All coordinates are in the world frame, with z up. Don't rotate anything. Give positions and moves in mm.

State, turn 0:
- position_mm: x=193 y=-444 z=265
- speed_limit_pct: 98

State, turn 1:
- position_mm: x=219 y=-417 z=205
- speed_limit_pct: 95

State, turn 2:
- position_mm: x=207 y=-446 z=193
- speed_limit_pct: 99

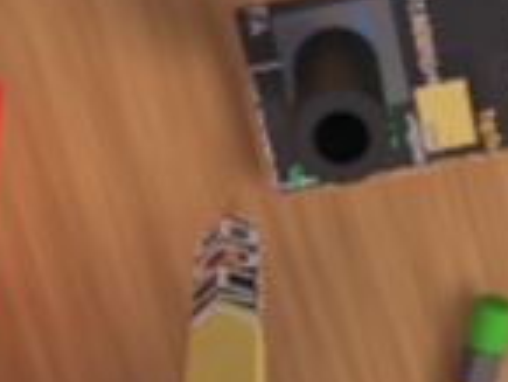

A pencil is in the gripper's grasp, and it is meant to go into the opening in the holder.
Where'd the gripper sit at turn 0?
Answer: x=193 y=-444 z=265
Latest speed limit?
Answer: 99%
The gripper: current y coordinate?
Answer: -446 mm
